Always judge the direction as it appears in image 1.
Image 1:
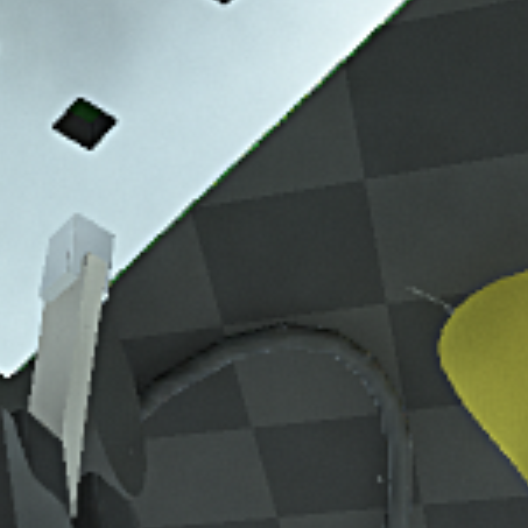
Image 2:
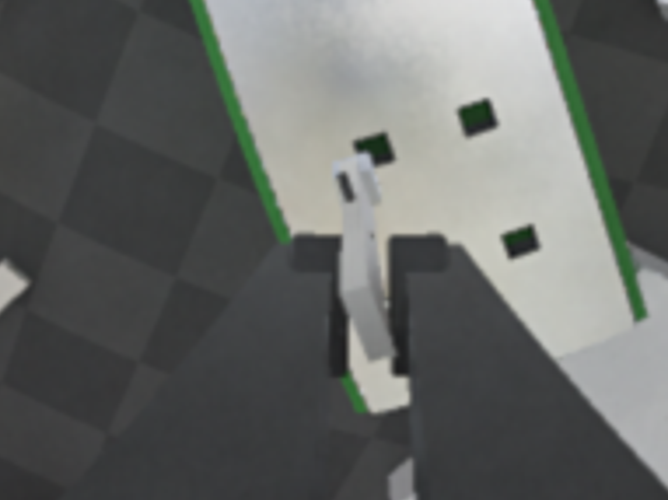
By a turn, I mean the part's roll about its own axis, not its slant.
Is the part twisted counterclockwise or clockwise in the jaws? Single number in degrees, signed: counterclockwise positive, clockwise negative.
+17
